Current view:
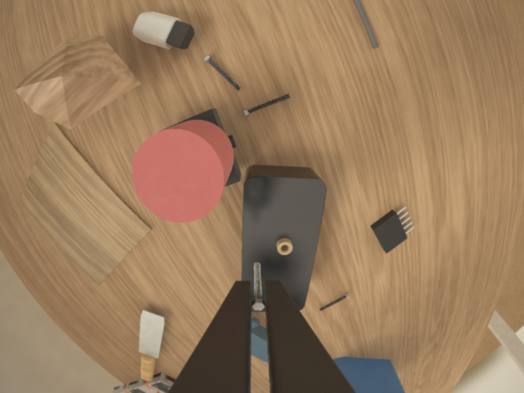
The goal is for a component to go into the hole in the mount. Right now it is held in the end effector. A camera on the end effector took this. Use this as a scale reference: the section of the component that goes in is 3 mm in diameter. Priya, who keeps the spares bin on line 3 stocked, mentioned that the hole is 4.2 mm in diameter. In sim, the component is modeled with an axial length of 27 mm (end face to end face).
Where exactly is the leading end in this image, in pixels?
(257, 264)
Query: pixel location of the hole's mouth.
(285, 248)
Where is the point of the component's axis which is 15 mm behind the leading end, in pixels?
(257, 286)
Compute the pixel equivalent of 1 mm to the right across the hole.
1.9
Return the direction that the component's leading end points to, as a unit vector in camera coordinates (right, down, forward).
[-0.04, -0.36, 0.93]
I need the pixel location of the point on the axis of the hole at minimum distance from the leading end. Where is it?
(289, 270)
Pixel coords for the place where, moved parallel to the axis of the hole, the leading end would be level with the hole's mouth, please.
(256, 243)
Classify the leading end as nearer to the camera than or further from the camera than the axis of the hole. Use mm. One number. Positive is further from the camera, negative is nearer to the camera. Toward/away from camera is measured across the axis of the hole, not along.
-5.7
